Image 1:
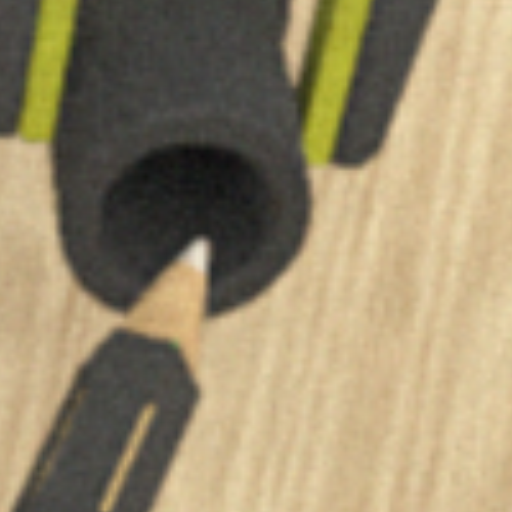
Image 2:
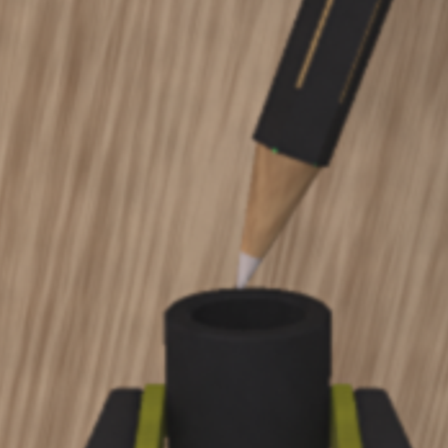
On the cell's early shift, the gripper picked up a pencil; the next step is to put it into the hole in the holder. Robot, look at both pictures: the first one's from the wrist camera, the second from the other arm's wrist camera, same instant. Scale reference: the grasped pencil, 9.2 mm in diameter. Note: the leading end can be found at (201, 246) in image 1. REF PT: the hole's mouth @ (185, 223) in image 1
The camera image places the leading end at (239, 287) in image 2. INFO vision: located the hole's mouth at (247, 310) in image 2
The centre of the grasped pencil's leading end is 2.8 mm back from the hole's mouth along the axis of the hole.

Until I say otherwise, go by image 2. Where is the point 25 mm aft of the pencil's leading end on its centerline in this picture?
(319, 75)
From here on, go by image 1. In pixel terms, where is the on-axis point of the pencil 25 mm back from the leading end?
(105, 456)
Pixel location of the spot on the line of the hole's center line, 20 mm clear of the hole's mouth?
(211, 395)
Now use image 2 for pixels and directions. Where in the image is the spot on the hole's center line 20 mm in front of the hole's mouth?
(246, 135)
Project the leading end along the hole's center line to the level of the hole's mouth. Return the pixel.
(240, 310)
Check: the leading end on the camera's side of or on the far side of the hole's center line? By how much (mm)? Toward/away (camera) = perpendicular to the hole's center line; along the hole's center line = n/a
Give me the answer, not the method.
Camera's side, 0.1 mm
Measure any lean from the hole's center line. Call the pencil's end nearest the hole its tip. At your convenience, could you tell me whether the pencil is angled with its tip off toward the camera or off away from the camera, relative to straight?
Toward
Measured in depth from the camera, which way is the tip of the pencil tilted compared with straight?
Toward the camera
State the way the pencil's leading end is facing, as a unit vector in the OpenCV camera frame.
[-0.35, 0.89, 0.31]
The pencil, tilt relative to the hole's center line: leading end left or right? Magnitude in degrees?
Left, 21 degrees
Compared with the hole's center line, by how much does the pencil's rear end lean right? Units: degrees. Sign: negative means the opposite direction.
+21
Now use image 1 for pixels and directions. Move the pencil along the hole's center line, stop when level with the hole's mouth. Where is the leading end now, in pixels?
(197, 223)
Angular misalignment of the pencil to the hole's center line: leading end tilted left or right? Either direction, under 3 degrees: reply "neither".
Right
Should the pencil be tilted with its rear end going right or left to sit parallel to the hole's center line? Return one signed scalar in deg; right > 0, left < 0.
+20
